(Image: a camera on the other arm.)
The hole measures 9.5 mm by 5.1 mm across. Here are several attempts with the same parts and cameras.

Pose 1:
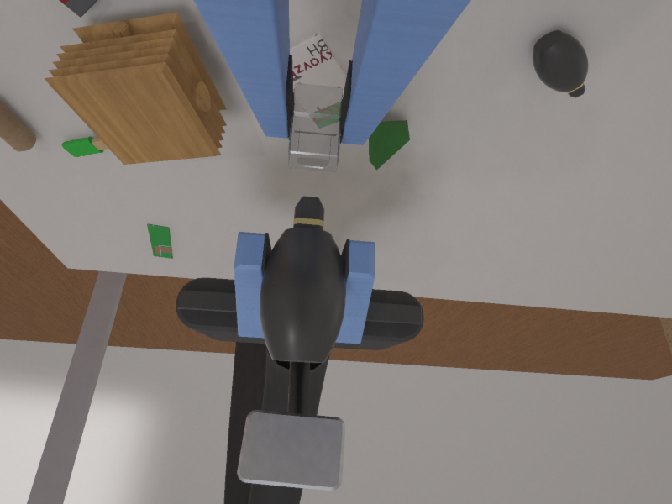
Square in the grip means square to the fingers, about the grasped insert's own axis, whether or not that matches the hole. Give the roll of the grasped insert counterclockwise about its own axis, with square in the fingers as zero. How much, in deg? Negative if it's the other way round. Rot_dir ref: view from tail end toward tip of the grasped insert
0
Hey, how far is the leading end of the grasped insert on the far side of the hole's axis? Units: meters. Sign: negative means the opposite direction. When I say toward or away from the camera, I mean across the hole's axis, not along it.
0.000
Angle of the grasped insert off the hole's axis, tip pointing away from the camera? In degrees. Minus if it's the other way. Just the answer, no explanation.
0
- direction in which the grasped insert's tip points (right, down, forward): [0.05, -0.96, 0.29]
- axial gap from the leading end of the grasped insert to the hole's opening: 0.011 m

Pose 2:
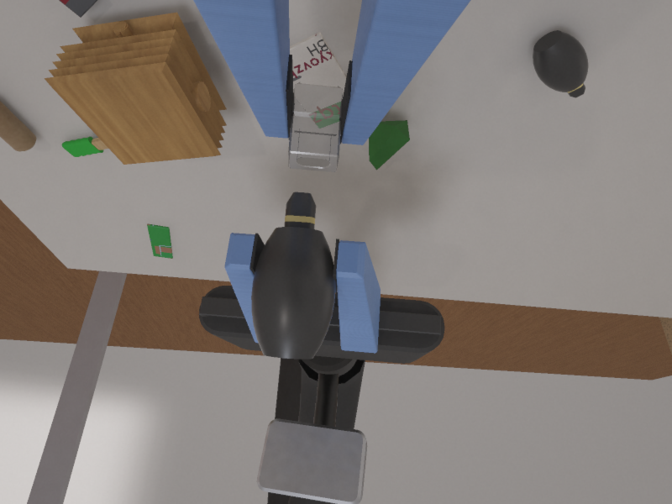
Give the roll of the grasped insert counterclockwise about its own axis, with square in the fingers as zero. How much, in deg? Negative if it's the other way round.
-3
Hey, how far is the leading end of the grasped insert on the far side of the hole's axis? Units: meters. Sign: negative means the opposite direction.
-0.001
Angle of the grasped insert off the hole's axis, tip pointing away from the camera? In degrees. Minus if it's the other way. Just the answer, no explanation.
-9
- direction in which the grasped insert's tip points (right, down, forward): [0.07, -0.99, 0.14]
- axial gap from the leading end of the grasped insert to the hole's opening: 0.010 m

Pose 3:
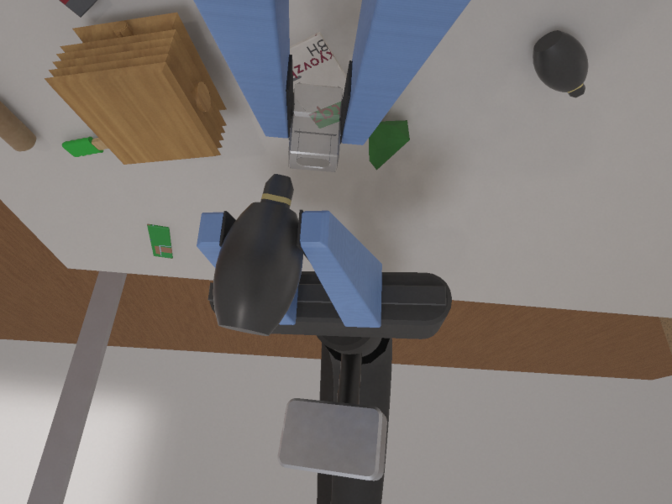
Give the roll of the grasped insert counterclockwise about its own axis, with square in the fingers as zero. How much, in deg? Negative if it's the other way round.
-15
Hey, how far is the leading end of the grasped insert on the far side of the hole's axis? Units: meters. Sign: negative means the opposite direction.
0.001
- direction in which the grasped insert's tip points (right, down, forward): [0.18, -0.94, 0.30]
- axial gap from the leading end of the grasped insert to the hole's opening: 0.005 m

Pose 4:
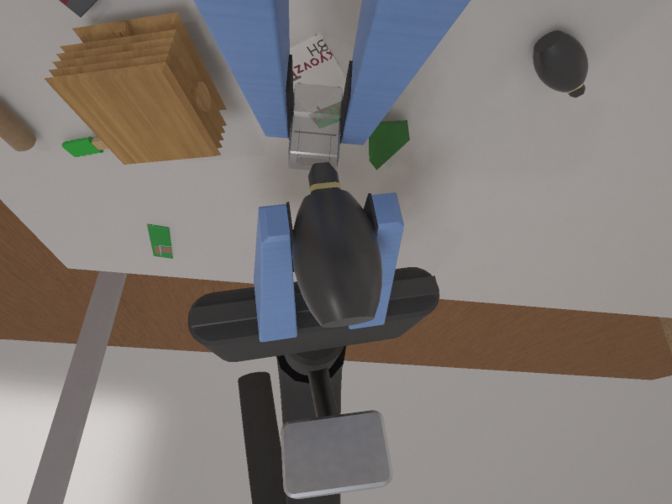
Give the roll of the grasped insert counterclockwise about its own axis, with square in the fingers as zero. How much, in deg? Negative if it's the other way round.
0
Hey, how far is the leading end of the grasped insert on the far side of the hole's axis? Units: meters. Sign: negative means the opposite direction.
-0.004
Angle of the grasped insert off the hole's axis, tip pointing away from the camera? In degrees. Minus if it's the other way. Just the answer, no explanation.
4
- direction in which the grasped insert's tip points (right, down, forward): [-0.16, -0.93, 0.34]
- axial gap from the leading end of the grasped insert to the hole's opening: 0.003 m

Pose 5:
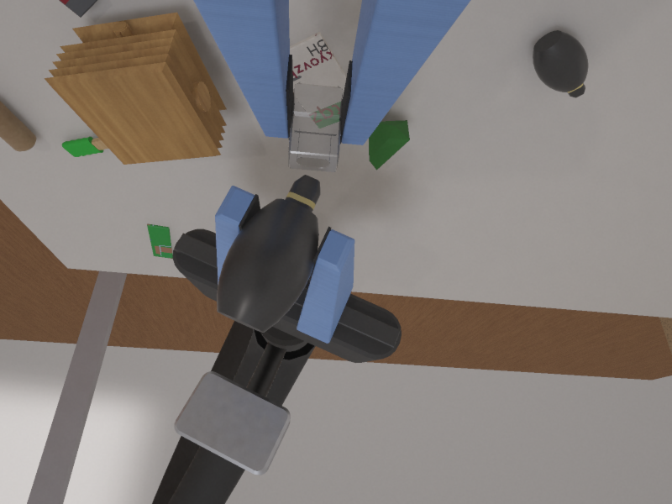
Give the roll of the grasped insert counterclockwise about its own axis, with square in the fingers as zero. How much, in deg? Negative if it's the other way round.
0
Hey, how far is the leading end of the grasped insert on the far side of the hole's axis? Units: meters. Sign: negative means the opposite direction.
0.000
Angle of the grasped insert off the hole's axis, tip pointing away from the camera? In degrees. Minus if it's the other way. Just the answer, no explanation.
0
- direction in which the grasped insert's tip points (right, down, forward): [0.39, -0.87, 0.29]
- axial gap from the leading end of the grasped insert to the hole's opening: 0.005 m

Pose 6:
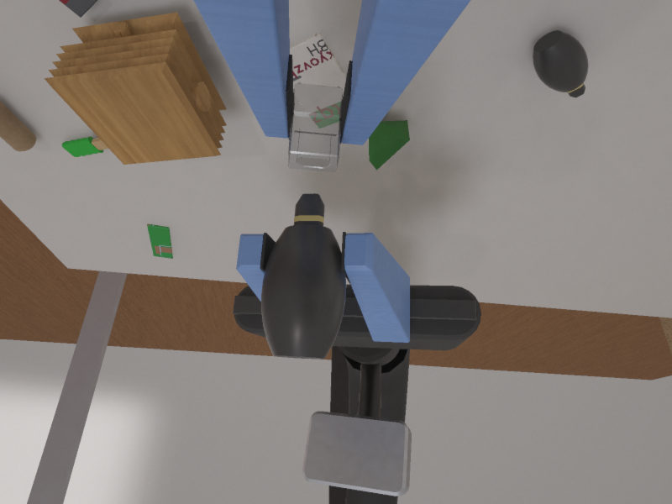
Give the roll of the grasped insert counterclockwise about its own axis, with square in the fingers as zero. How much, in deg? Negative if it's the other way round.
0
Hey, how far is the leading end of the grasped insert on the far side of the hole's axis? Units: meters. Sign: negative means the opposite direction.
0.000
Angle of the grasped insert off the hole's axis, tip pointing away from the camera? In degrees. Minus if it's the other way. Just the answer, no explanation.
0
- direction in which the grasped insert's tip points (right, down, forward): [0.05, -0.96, 0.29]
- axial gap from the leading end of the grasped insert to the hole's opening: 0.010 m

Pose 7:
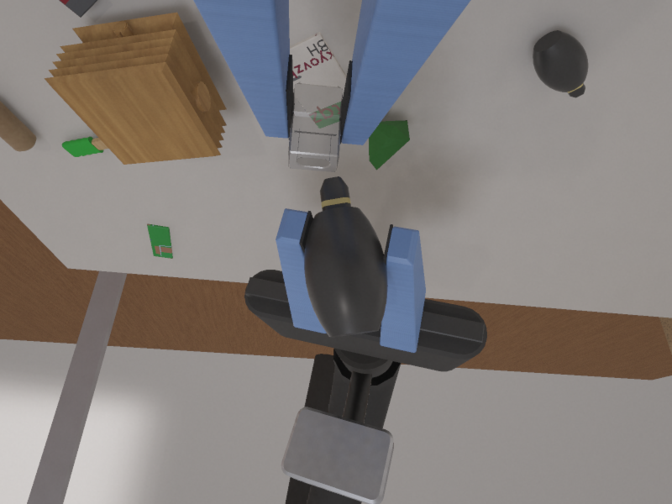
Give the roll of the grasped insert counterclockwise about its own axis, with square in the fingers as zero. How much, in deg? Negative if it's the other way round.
0
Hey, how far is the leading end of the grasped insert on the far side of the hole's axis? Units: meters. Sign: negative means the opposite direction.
0.001
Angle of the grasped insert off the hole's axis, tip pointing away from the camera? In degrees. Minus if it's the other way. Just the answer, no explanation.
-2
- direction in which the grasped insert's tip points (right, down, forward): [-0.13, -0.96, 0.24]
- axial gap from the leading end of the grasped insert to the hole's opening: 0.004 m

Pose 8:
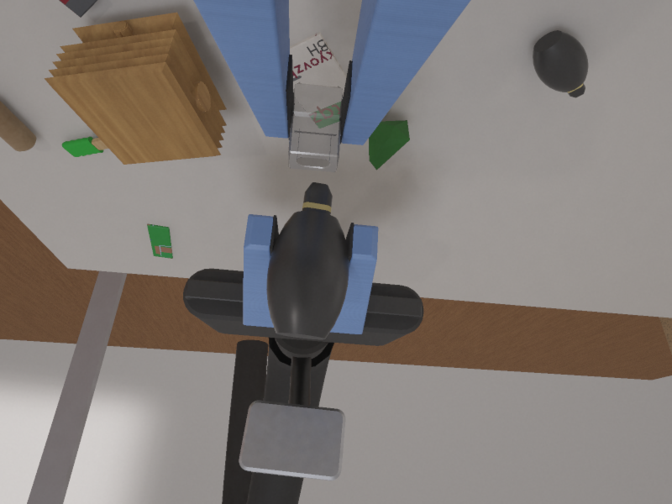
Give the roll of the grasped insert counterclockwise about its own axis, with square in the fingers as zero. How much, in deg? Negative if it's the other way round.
-5
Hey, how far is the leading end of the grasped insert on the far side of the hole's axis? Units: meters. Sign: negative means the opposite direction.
0.004
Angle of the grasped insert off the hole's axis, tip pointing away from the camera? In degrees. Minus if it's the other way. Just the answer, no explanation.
0
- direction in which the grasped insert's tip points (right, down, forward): [0.10, -0.95, 0.30]
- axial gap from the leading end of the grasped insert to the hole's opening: 0.005 m
